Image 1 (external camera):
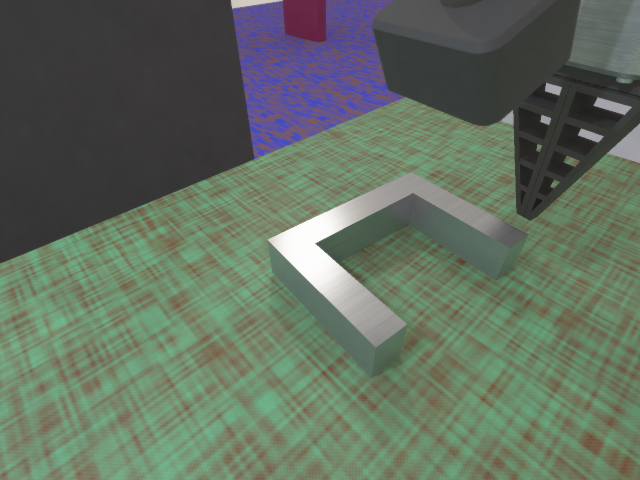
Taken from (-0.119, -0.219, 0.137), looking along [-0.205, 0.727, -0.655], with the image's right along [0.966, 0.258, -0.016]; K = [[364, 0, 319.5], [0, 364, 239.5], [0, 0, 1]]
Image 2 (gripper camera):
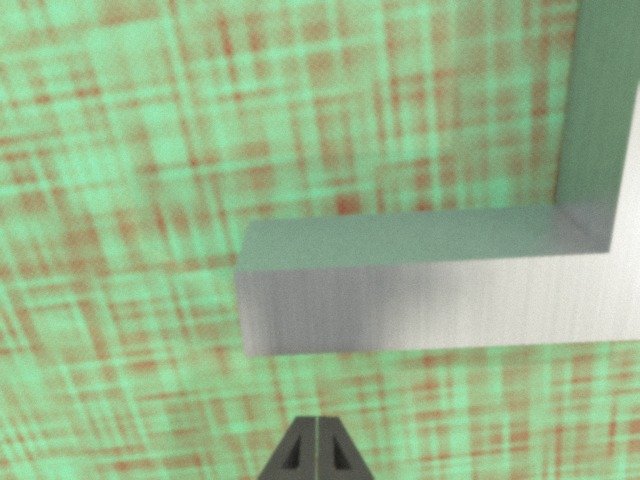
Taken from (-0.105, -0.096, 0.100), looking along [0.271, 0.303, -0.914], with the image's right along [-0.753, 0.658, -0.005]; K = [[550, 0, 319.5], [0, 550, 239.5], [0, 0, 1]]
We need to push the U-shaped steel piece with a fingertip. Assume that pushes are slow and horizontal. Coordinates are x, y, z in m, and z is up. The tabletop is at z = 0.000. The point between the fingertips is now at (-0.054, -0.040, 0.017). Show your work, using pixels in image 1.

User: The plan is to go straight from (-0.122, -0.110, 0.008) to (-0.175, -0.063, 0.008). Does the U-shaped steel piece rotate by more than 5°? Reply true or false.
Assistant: Center of mass: (382, 244)
Path: (379, 302) to (299, 223)
Looking along the push, its line passes 0.024 m left of the center of mass.
Pushing on the left turns it clockwise.
Answer: true
